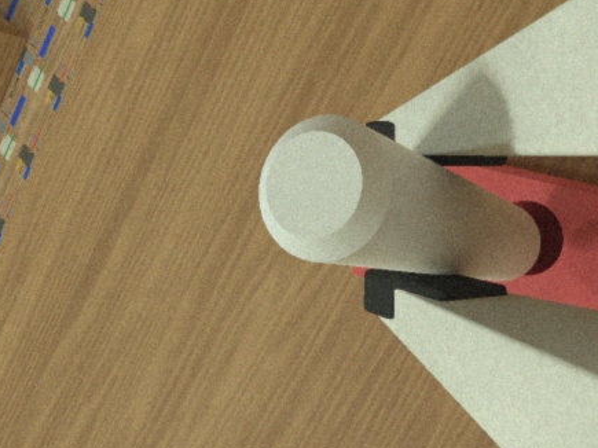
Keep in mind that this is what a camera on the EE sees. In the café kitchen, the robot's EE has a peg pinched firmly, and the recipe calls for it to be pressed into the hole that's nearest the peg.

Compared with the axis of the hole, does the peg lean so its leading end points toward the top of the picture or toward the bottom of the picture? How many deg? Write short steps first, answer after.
Leading end at [502, 242]
50 mm back along its center line: [405, 212]
If it were straight, that would be at [353, 245]
The difference has a component of 31.5 px toward the top of the picture
At about 8.19 px/mm, that's 31.5 / 8.19 = 3.8 mm
Its tail end leans asin(3.8 / 50) = 4° that way, so its leading end points toward the bottom of the picture
Answer: down, 4°
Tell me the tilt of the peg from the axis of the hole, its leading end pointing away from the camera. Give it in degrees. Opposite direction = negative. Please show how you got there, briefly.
Leading end at [502, 242]
50 mm back along its center line: [405, 212]
If it were straight, that would be at [353, 245]
The difference has a component of 50.4 px nearer to the camera
At about 7.03 px/mm, that's 50.4 / 7.03 = 7.2 mm
Its tail end leans asin(7.2 / 50) = 8° that way, so its leading end points further from the camera
Answer: 8
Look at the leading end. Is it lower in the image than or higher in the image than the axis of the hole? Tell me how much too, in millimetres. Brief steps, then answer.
Leading end at [502, 242], hole at [525, 237]
Gap along the axis ≈ 11.3 mm
Pushed straight in, it lands at [524, 241]
Its miss has a component of 4.1 px toward the bottom of the picture
Scale that way ≈ 5.23 px/mm
Offset = 4.1 / 5.23 = 0.8 mm
Answer: lower, 0.8 mm
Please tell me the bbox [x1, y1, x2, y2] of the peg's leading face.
[475, 214, 530, 270]
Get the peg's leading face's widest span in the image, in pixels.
56 px
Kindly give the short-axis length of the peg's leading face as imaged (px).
55 px
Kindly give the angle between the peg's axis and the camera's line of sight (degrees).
14°
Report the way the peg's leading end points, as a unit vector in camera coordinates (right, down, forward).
[0.45, 0.19, 0.87]
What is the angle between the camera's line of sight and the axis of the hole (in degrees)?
20°
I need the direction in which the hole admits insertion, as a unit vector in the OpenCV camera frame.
[0.57, 0.10, 0.81]
